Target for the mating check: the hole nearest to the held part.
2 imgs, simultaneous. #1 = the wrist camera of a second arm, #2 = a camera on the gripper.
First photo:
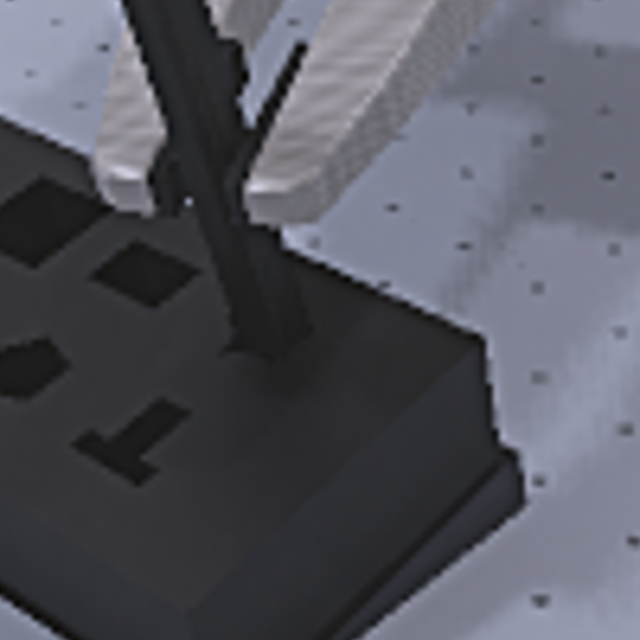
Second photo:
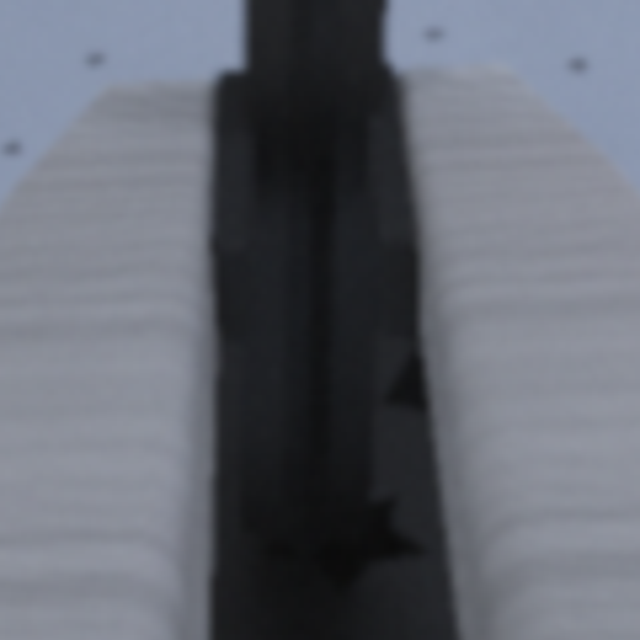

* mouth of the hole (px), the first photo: [262, 332]
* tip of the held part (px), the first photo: [277, 337]
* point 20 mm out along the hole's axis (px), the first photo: [233, 211]
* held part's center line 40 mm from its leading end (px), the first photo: [194, 88]
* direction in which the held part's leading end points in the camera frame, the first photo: [0.23, 0.73, 0.64]
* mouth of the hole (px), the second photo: [343, 535]
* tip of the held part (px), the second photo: [305, 521]
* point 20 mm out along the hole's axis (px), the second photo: [332, 296]
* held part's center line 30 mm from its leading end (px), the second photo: [313, 142]
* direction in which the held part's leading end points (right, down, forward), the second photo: [0.00, 0.91, 0.42]
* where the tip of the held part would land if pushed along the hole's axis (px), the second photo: [306, 527]
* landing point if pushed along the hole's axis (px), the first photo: [278, 340]

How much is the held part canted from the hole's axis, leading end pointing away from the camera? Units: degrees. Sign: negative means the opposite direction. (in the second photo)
-3

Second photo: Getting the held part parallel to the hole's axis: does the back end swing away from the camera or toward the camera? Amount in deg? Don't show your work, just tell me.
toward, 3°

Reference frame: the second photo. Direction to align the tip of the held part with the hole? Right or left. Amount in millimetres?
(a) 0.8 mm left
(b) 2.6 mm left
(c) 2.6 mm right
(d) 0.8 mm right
c

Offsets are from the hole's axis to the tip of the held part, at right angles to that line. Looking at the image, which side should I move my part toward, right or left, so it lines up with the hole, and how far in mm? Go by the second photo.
Right, 2.6 mm

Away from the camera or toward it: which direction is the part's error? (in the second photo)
Away from the camera.

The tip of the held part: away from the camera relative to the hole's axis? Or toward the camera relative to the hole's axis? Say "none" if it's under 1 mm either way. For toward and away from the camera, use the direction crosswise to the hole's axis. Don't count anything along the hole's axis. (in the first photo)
toward

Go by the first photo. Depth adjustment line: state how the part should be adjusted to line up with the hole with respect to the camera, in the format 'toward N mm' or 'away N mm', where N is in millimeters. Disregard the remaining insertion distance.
away 2.2 mm
